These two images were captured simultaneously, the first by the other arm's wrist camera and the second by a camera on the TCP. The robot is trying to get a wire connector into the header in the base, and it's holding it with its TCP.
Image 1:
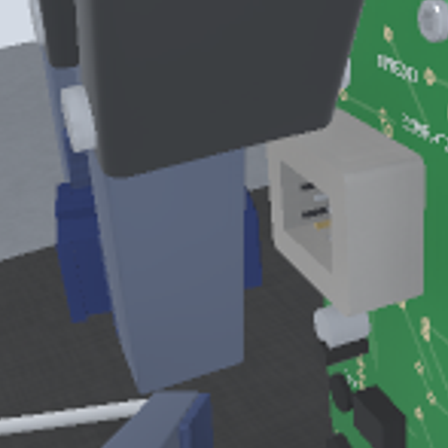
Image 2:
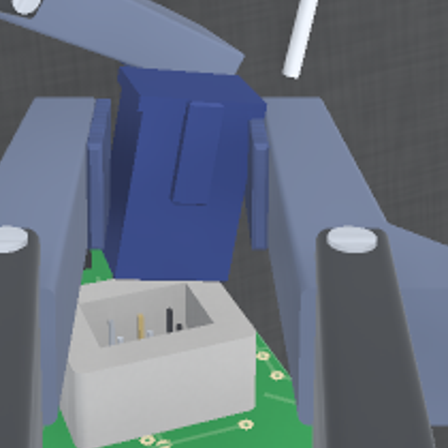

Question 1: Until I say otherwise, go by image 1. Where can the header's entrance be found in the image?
[305, 215]

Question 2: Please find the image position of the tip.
[248, 221]

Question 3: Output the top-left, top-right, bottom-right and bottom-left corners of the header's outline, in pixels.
[279, 158], [329, 197], [332, 275], [284, 230]

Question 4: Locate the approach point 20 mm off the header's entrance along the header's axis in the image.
[163, 250]

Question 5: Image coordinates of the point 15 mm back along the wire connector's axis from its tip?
[138, 238]

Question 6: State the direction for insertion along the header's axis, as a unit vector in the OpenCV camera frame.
[0.86, -0.25, 0.43]

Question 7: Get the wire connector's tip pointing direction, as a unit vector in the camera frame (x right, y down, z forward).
[0.94, -0.16, 0.29]

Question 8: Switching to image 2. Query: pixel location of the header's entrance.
[145, 313]

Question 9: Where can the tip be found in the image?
[160, 261]

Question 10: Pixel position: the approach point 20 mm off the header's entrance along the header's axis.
[142, 177]

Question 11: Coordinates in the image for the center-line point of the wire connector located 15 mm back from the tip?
[179, 157]

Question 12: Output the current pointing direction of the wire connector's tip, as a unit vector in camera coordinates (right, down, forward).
[-0.17, 0.97, 0.19]

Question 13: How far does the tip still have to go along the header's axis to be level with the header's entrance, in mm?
7 mm

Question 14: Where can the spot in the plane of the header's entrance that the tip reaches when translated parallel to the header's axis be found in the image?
[161, 309]

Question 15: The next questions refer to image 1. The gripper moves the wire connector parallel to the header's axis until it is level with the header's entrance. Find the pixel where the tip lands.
[297, 209]

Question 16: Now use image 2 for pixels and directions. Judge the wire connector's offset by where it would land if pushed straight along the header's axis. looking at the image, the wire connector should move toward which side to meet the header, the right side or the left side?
the left side

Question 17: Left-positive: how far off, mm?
-2 mm

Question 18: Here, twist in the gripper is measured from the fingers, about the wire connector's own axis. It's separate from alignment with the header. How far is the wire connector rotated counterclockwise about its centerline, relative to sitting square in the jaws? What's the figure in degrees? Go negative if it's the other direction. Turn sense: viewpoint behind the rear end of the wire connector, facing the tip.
16

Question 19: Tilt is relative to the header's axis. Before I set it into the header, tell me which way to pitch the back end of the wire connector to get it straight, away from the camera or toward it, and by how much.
Toward the camera by 3°

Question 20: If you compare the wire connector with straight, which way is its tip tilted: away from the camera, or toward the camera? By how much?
Toward the camera, 3 degrees

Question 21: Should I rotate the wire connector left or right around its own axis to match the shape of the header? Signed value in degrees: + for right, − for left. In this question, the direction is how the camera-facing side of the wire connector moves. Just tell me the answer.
4

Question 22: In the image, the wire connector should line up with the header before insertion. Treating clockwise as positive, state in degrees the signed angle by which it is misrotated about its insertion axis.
+4°

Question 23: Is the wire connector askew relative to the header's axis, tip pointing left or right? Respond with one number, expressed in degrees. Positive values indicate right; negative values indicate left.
-10

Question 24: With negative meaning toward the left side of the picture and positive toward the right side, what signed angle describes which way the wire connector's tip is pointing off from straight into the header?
-10°

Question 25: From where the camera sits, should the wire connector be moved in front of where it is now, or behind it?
in front
